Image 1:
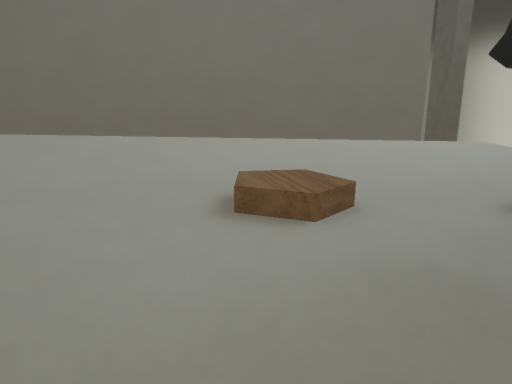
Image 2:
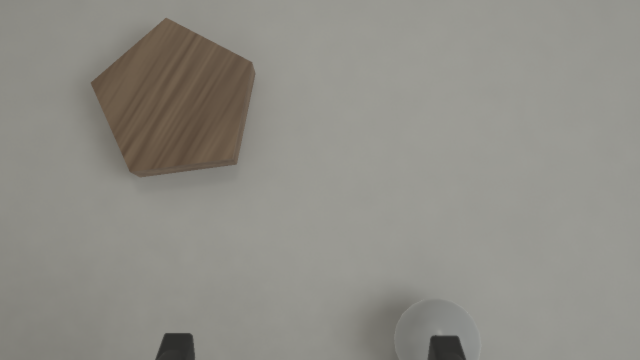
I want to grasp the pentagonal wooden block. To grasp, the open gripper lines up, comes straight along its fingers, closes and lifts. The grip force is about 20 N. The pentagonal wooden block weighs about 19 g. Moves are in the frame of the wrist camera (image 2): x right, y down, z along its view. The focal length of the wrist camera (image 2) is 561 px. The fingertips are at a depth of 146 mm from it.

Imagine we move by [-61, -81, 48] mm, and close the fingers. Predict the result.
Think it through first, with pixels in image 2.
Open fingertips: [50, 71] and [227, 73]
Their height above the table: 33 mm
Way in: clear.
Between the pads: nothing. They close 22 mm short of it.
Answer: The fingers miss it, and close on air.

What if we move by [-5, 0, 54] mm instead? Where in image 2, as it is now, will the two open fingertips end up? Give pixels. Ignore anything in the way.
[215, 301] and [386, 302]

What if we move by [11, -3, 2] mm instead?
[237, 333] and [468, 335]

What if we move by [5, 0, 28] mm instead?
[230, 318] and [426, 320]

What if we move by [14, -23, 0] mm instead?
[247, 258] and [481, 261]

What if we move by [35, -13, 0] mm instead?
[327, 296] and [561, 298]

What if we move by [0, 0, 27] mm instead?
[214, 319] and [411, 321]

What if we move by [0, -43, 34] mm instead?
[217, 178] and [408, 181]
